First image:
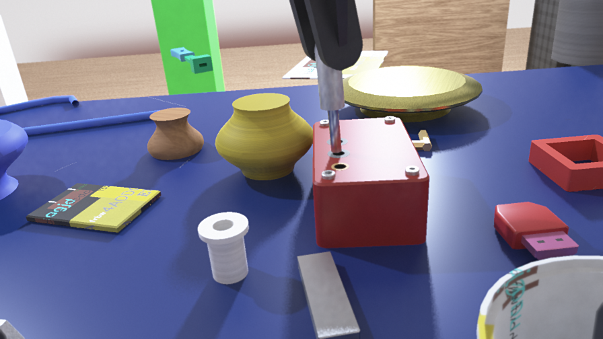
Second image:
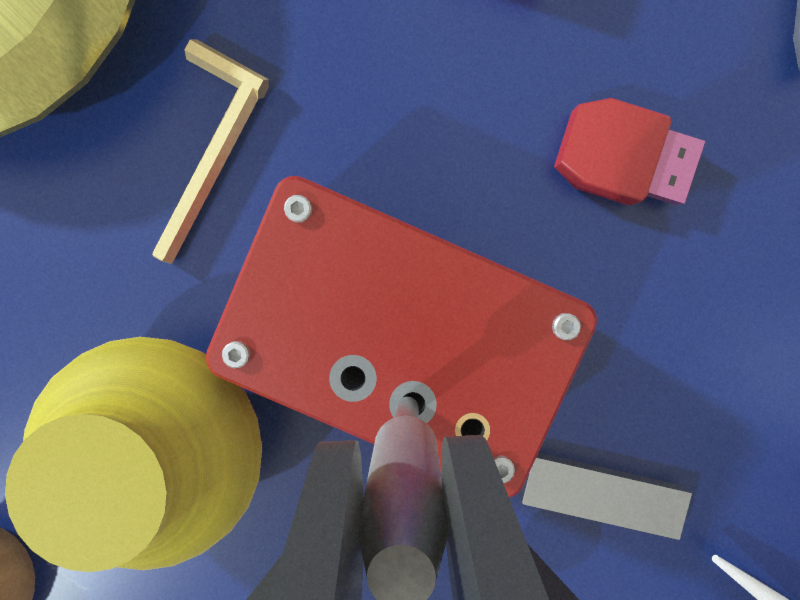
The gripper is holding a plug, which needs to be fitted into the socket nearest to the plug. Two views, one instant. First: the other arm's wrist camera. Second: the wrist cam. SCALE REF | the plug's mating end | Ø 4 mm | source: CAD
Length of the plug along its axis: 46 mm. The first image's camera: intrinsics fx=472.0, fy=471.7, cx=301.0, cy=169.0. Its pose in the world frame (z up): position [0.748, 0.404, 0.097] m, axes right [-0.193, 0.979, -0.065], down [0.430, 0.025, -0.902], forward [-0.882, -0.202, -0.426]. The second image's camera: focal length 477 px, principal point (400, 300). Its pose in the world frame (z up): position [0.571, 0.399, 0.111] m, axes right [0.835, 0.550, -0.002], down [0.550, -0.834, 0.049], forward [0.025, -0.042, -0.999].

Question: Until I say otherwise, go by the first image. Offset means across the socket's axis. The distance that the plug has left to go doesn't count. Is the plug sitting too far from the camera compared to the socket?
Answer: Yes

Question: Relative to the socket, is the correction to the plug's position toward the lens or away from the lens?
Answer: Toward the lens

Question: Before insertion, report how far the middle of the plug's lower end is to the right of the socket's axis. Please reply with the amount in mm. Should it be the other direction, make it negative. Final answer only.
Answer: -0.8

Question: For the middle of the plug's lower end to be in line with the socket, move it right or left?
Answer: Right

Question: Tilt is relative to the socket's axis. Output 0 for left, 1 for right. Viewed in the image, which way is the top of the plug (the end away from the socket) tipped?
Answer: 0

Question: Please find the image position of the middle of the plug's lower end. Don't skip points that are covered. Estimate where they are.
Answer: (336, 152)

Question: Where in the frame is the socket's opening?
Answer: (338, 153)

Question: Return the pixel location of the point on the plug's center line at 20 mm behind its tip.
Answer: (332, 101)

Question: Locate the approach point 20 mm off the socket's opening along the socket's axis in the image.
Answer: (336, 102)

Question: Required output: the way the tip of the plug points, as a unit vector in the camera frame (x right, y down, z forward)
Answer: [0.11, 0.90, 0.42]

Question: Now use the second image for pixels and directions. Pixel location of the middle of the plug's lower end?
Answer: (407, 406)

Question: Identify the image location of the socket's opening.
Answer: (412, 404)

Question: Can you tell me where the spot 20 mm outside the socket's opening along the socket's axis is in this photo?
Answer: (416, 442)

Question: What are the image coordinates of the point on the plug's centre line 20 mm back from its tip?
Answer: (405, 451)

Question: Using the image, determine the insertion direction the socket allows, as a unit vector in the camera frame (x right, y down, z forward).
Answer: [0.00, -0.05, 1.00]

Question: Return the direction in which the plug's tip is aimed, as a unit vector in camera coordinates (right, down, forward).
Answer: [0.03, -0.09, 1.00]

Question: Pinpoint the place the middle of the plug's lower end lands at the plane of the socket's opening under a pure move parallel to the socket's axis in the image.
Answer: (407, 406)

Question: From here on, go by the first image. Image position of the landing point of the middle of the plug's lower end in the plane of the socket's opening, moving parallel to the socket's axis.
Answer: (336, 152)

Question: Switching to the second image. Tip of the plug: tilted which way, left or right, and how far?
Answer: 2° to the right

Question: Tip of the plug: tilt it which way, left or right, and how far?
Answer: 2° to the left

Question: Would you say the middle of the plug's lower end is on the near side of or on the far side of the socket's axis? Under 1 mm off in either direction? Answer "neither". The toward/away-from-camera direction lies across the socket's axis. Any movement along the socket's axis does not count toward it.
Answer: neither
